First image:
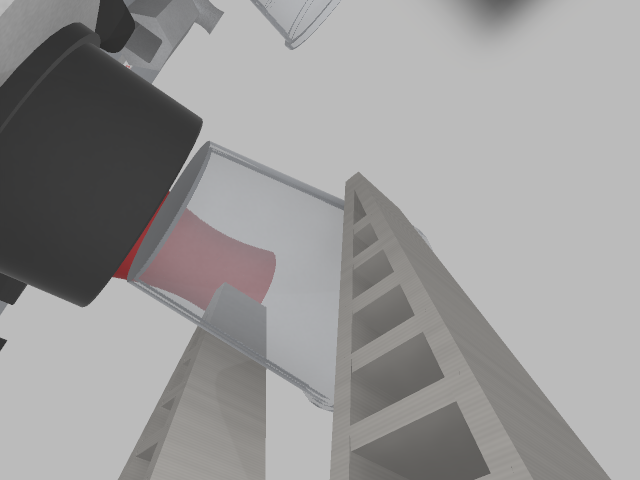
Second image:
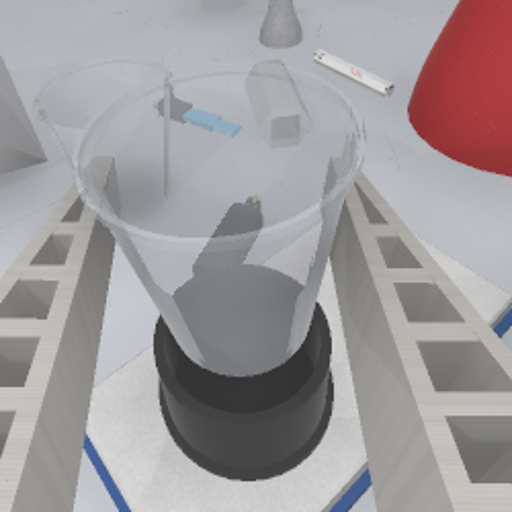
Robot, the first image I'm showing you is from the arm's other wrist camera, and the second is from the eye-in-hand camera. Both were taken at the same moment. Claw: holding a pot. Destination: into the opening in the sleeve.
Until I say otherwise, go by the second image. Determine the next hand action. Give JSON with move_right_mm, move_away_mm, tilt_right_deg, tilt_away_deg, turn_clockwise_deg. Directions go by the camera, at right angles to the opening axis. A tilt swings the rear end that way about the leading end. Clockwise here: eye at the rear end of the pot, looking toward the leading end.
{"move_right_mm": -0.3, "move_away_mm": -4.0, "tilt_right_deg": 2, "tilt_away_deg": 0, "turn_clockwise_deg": 0}
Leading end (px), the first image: (168, 209)
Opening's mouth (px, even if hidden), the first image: (144, 209)
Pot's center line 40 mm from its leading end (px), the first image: (315, 286)
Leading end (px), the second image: (240, 309)
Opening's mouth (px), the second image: (240, 333)
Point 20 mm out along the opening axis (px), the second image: (236, 284)
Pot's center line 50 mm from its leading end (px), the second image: (218, 154)
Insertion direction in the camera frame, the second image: [0.09, 0.78, 0.63]
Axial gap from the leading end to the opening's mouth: 4.3 mm
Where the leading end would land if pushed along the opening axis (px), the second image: (240, 319)
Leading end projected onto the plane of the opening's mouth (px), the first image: (149, 198)
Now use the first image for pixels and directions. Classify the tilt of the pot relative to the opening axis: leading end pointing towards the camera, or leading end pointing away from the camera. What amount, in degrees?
Away, 1°
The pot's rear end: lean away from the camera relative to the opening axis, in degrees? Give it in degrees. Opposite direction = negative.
-1
